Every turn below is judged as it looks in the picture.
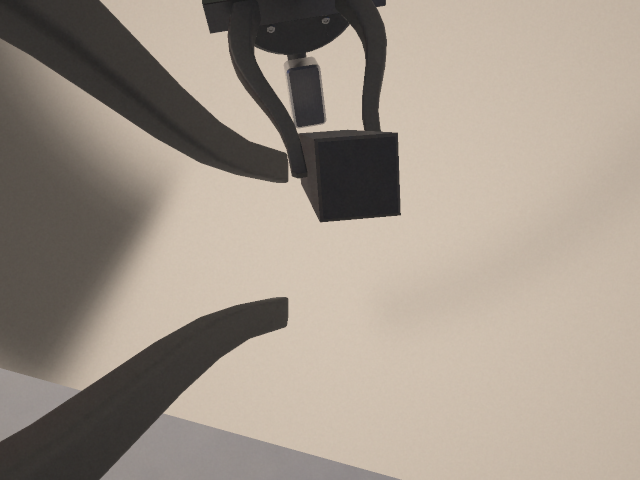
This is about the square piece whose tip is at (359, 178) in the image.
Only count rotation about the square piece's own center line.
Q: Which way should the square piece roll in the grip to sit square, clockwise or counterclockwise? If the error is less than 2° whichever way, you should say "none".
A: counterclockwise
